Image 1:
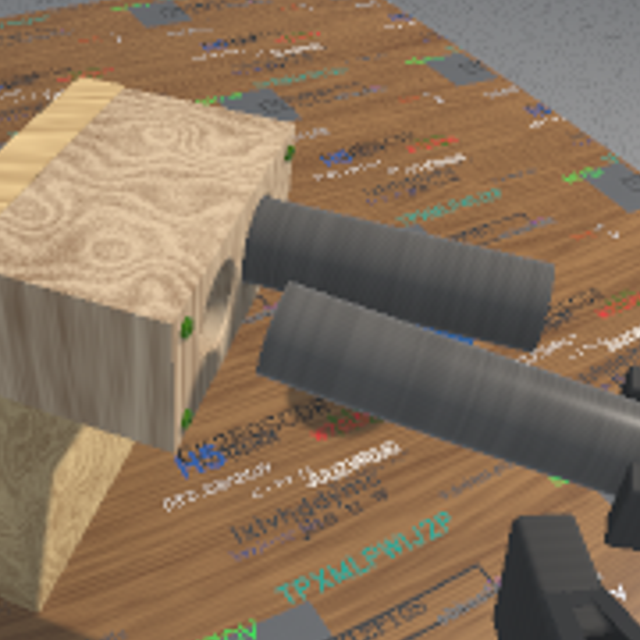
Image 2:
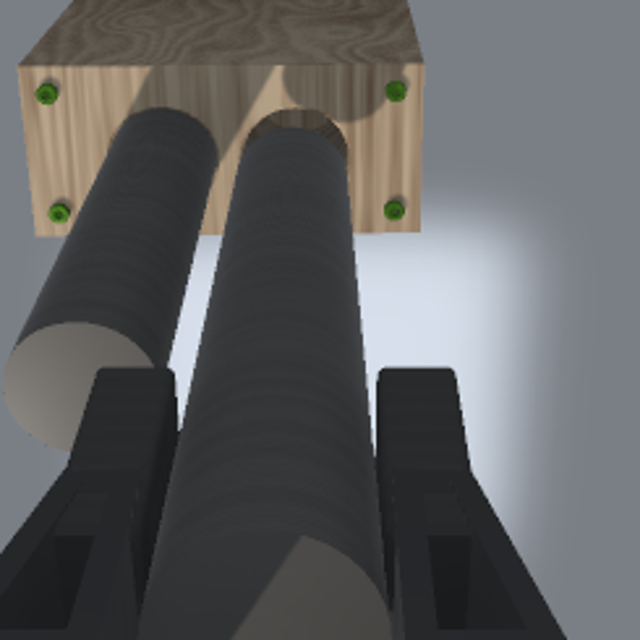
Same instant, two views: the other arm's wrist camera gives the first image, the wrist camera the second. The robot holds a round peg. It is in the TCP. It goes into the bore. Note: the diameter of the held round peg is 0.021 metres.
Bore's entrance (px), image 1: (218, 309)
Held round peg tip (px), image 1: (274, 328)
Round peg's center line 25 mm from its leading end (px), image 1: (385, 367)
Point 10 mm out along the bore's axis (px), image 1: (262, 320)
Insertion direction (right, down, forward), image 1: [-0.95, -0.23, 0.20]
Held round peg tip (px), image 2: (291, 180)
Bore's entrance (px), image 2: (295, 157)
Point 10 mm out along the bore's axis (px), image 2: (294, 181)
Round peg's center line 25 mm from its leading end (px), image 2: (288, 236)
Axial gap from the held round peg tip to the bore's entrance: 1.25 cm
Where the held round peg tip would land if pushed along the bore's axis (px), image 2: (294, 151)
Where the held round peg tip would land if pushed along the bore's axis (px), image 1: (218, 313)
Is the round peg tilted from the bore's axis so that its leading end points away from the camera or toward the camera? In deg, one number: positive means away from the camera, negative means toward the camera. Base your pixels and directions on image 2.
7
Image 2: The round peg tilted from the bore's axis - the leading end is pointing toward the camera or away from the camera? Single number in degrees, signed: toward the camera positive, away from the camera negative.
-7
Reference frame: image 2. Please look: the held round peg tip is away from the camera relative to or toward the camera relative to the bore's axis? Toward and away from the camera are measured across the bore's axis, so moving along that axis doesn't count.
Toward
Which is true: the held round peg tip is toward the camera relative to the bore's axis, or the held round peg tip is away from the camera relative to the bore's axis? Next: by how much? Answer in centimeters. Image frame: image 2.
0.14 cm toward
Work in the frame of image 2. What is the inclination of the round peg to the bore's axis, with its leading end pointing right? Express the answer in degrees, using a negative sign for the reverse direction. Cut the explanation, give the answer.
0
